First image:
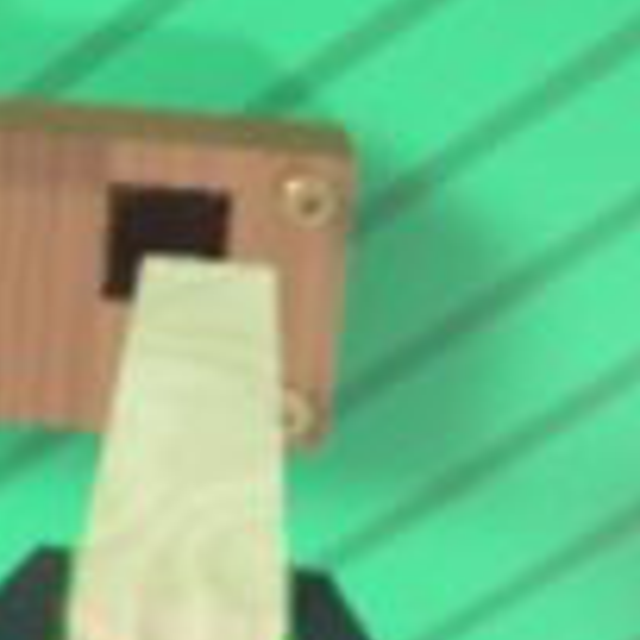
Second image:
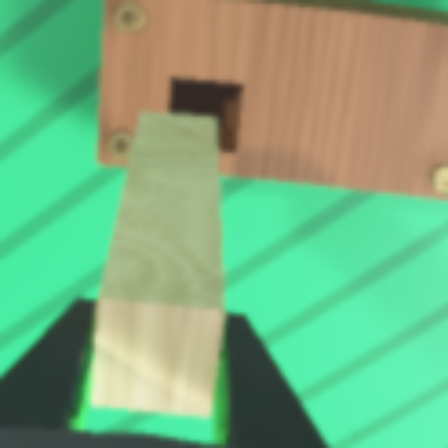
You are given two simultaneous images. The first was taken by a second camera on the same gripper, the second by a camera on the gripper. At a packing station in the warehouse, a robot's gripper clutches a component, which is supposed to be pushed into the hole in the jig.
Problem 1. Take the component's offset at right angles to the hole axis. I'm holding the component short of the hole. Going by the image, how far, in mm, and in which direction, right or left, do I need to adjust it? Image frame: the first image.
5.7 mm, left
